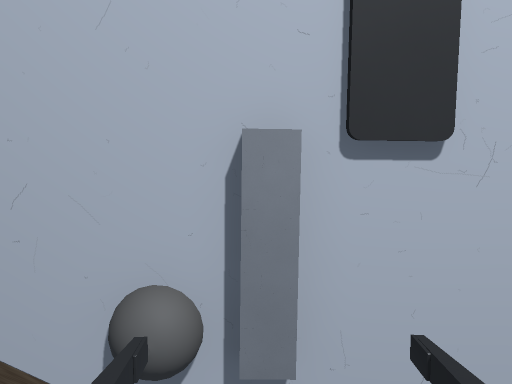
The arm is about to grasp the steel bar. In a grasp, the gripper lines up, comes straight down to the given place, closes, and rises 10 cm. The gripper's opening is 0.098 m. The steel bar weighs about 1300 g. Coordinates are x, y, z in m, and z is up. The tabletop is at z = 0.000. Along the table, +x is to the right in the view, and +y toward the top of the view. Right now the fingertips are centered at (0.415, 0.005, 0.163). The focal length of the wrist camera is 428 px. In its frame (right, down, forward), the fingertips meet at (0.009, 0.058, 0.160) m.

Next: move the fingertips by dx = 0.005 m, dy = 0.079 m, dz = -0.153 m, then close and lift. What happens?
It swings in the fingers, since they grip too far from its center of mass.

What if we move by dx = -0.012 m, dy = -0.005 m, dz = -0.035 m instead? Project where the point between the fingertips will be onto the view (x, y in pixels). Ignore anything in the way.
(247, 323)
